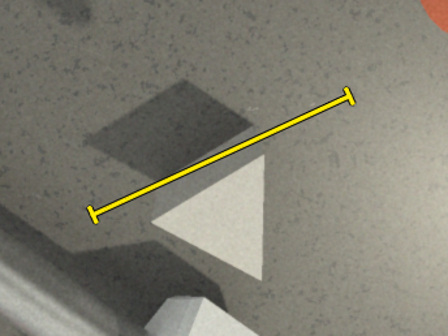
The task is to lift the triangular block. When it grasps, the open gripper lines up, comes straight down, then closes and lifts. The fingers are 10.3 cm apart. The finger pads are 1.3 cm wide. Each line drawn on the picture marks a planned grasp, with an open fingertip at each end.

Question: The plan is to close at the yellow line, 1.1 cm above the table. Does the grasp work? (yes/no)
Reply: yes
